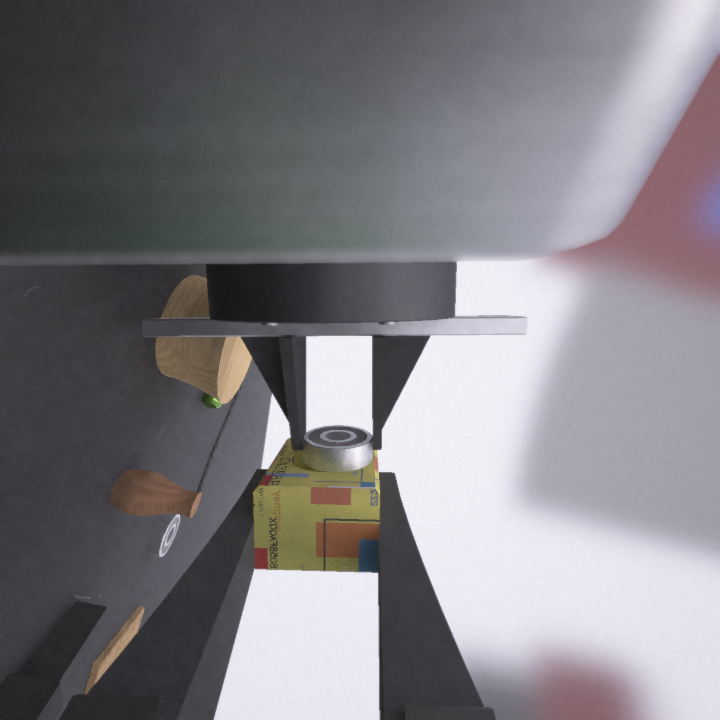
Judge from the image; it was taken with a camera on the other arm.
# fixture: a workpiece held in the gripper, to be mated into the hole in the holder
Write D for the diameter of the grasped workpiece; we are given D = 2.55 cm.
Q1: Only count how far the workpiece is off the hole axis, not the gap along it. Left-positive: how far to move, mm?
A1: 4.1 mm
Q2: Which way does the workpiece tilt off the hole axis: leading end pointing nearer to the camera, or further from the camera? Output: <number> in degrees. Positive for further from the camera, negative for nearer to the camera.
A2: 0
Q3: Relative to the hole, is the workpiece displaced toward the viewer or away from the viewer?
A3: Toward the viewer
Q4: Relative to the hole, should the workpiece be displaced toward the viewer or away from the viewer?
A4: Away from the viewer
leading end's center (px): (337, 457)
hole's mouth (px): (327, 455)
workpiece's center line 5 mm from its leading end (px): (338, 444)
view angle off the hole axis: 67 degrees
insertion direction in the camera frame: [-0.02, 0.99, 0.14]
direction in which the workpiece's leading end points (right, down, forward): [-0.02, 0.99, 0.14]
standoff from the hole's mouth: 0.07 cm
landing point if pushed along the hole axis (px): (337, 458)
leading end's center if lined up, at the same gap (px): (327, 453)
